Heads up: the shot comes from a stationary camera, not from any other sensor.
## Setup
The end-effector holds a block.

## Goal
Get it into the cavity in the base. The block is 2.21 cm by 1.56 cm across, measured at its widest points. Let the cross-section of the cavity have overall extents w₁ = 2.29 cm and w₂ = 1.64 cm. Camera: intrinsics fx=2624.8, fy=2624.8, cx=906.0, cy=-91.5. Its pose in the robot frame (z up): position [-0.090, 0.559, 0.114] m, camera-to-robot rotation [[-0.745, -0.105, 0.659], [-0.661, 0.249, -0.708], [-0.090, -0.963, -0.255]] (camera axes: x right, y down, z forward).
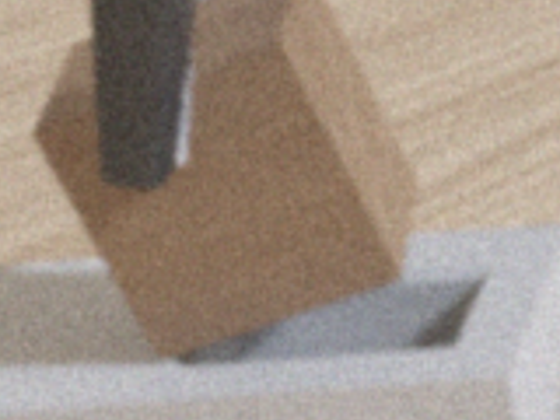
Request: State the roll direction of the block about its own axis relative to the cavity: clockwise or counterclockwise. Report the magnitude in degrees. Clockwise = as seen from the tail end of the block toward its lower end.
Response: 4 degrees counterclockwise
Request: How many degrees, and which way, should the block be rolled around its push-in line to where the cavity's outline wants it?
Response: 4° clockwise.
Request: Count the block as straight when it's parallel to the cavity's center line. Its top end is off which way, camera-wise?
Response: Toward the camera.
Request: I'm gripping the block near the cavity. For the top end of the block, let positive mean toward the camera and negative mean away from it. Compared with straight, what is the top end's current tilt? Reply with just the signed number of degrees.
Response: 7
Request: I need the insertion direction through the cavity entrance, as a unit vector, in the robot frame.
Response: [0.00, 0.00, -1.00]
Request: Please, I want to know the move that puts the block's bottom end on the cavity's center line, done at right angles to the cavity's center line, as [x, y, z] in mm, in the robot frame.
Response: [-2.3, -2.0, 0.0]
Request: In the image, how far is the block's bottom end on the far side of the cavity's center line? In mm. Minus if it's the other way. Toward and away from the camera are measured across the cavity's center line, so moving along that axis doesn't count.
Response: 0.8
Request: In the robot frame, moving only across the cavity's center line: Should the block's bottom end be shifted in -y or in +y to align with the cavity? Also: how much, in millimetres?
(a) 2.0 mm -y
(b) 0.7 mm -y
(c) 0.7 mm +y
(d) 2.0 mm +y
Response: a
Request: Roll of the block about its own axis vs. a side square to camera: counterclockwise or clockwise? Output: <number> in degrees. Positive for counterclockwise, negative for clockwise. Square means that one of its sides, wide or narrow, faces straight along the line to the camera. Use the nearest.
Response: -21
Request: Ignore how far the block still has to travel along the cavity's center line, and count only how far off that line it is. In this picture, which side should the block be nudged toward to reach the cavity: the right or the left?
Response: It should be nudged toward the right.
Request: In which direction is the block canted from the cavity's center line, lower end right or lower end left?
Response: right
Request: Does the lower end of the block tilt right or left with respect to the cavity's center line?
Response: right
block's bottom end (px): (295, 274)
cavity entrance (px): (336, 314)
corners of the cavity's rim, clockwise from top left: (232, 287), (482, 268), (447, 343), (180, 363)
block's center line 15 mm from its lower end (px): (220, 134)
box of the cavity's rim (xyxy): [180, 268, 482, 363]
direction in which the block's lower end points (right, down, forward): [0.33, 0.85, 0.41]
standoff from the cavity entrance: 4.0 mm
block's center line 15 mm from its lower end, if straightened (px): (269, 112)
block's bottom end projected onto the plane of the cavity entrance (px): (302, 317)
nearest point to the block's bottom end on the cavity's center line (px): (329, 271)
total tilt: 18 degrees
